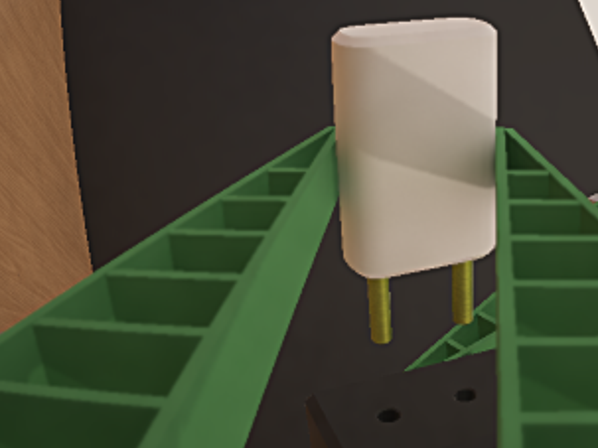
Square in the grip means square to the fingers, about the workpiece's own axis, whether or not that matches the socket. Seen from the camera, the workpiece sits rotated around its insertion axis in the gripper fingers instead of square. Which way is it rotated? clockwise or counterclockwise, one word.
counterclockwise
